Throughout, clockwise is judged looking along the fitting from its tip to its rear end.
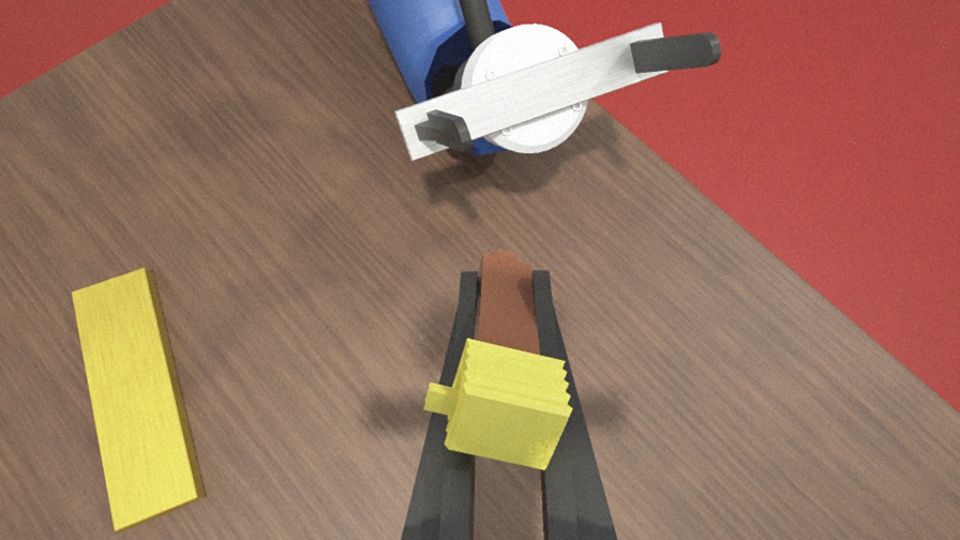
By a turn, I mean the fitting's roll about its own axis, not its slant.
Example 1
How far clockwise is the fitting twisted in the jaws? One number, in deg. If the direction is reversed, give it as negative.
-16
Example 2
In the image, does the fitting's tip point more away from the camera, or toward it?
away
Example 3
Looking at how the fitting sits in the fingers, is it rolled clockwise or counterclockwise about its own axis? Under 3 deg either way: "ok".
counterclockwise
